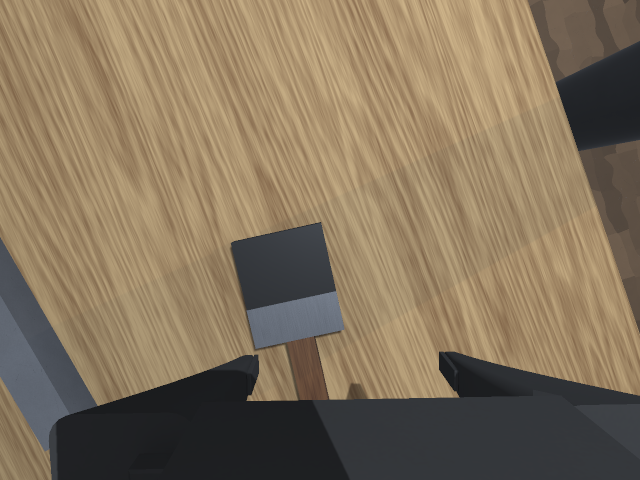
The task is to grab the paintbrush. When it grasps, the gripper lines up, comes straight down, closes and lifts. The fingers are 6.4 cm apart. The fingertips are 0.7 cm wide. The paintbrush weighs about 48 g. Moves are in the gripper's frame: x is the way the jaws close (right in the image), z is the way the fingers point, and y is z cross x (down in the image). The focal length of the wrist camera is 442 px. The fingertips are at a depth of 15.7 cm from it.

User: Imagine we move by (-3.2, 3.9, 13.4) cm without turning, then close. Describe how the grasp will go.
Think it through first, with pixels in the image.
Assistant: Open fingertips: (240, 346) and (336, 345)
Their height above the table: 0.7 cm
Way in: clear.
The fingers overlap it by 0.6 cm from their tips.
Width at the pads: 4.0 cm
Once gripped, the pads press on it about 10° from head-on.
Weight: about 48 g
Center of mass: (297, 321), 1.7 cm horizontally from the middle of where it's gripped
The pads can hold that.
Answer: It's held firmly, and lifts cleanly.
